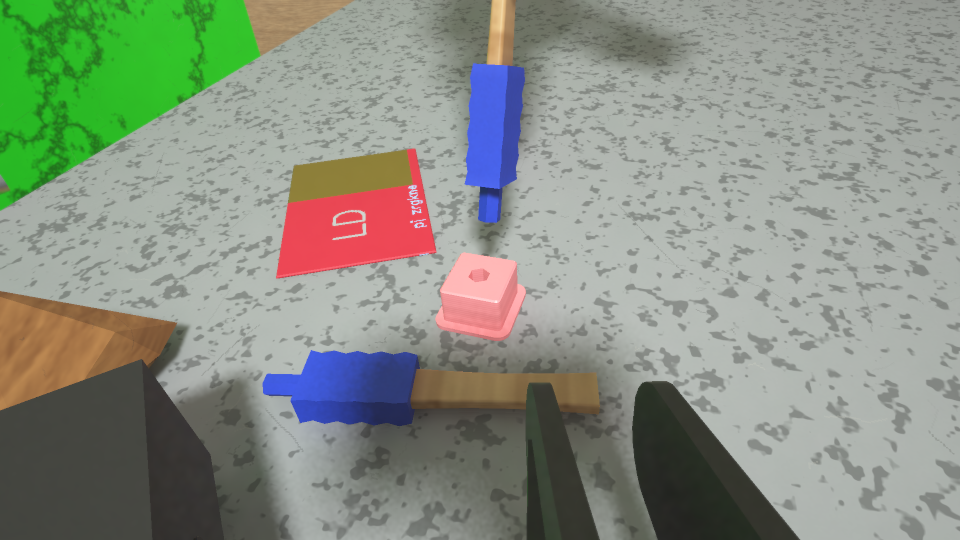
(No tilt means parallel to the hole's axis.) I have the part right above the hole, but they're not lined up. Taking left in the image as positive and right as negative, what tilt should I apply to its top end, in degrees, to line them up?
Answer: 8°
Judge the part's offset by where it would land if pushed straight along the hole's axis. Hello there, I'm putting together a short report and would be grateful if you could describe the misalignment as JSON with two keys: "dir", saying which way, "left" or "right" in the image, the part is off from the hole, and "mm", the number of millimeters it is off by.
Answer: {"dir": "right", "mm": 3.1}
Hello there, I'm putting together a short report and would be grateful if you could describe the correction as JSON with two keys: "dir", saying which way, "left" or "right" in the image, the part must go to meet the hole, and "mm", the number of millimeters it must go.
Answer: {"dir": "left", "mm": 3.1}
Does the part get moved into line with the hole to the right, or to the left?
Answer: left
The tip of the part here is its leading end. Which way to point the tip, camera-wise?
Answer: Away from the camera.
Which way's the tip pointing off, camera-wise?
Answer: Toward the camera.
